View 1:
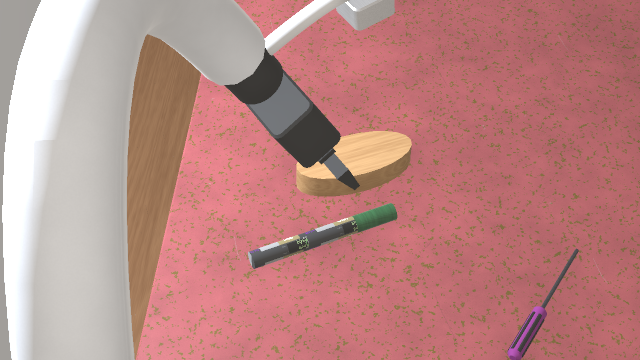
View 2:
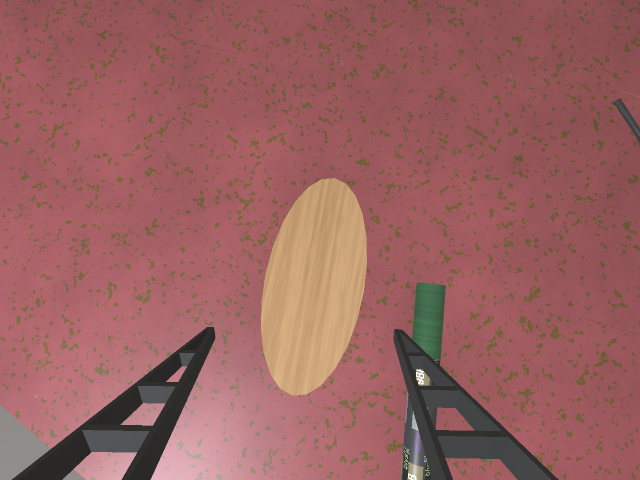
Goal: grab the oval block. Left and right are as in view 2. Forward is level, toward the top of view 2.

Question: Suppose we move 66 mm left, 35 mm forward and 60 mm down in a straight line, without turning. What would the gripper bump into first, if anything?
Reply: The oval block
